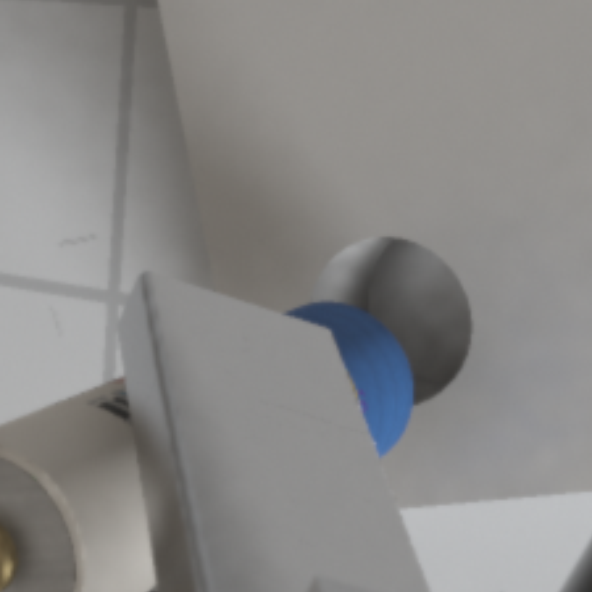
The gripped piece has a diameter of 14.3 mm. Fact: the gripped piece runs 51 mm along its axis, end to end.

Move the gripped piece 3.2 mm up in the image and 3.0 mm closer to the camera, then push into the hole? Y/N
No. Tilt the gripped piece's back end 2° closer to the camera, pivoting on its tip. Then make that move, and push it straight in.
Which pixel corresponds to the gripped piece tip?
(334, 384)
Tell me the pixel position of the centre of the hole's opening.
(388, 323)
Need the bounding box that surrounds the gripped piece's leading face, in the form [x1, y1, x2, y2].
[258, 300, 415, 467]
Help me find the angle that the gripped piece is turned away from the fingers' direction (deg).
38°
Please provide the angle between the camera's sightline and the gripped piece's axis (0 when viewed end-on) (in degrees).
28°
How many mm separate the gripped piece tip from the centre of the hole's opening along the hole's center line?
7.9 mm
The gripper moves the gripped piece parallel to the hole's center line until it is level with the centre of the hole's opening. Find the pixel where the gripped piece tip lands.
(372, 369)
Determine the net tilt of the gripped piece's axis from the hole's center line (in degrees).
3°
